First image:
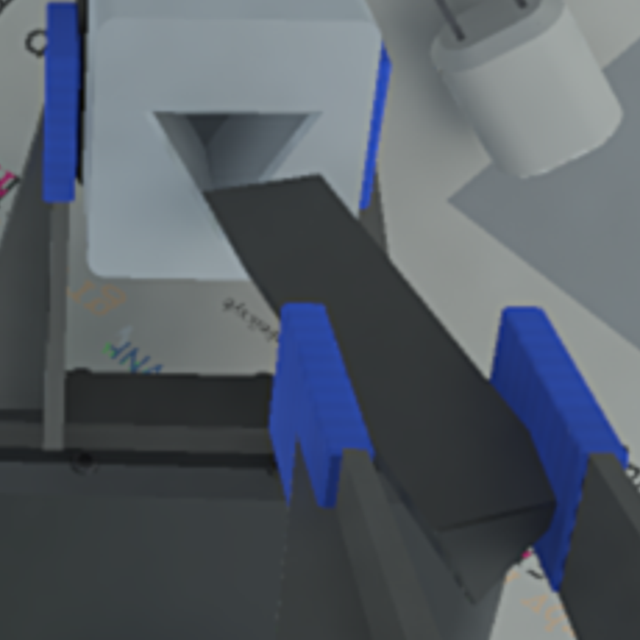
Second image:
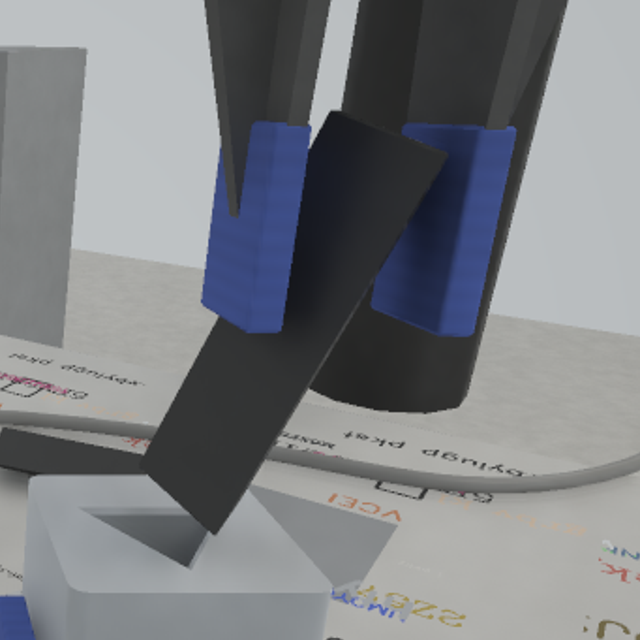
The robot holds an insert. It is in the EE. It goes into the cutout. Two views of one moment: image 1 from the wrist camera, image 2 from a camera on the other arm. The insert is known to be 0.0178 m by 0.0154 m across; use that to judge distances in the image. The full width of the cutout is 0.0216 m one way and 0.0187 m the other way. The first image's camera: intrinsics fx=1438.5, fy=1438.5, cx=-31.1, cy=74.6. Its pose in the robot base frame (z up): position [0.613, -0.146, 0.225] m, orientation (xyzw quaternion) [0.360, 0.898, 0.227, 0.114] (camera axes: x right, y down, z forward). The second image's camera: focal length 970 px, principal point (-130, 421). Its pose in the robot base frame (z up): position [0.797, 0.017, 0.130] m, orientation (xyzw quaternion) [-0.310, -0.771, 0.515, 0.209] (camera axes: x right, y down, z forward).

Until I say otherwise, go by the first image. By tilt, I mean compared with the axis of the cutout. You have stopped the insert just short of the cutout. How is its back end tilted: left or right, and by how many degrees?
Right, 16°
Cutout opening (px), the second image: (163, 526)
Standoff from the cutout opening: 6.6 mm
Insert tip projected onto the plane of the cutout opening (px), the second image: (191, 540)
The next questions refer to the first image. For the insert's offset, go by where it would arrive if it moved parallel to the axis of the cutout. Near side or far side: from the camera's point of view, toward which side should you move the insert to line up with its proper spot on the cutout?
Near side
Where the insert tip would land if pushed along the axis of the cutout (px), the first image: (247, 185)
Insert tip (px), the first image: (253, 210)
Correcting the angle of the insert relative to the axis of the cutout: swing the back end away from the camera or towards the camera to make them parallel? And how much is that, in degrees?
Towards, 12°
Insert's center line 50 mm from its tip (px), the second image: (376, 193)
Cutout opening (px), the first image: (228, 155)
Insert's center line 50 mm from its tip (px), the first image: (457, 491)
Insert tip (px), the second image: (196, 501)
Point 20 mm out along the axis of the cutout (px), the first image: (246, 235)
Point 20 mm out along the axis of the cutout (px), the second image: (177, 408)
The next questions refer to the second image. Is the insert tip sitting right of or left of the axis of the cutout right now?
Right
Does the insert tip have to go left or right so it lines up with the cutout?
Left
